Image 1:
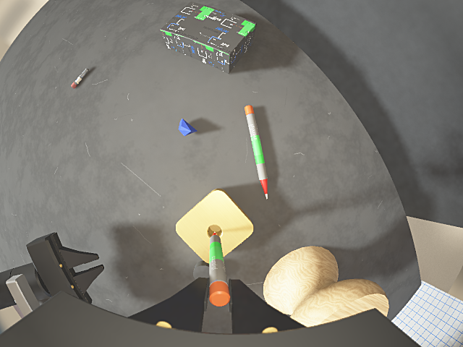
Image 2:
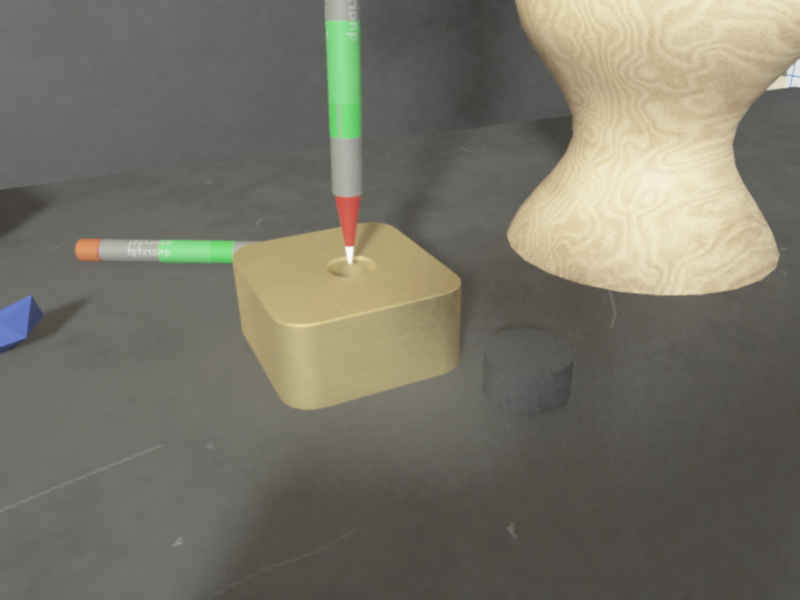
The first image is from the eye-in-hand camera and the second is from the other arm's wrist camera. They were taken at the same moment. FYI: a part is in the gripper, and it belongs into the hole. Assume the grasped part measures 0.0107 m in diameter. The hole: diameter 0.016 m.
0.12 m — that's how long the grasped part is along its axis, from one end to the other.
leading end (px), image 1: (214, 232)
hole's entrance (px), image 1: (214, 232)
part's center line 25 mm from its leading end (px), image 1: (215, 239)
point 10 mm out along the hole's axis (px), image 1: (214, 234)
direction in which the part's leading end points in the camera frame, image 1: [-0.11, 0.01, 0.99]
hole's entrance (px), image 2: (350, 266)
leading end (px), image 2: (350, 262)
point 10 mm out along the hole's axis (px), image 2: (349, 239)
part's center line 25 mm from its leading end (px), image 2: (348, 193)
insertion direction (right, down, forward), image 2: [0.02, 0.89, 0.45]
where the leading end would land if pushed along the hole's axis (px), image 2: (350, 266)
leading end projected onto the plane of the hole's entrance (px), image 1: (214, 231)
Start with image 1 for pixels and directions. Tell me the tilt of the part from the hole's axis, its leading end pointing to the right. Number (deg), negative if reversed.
-4
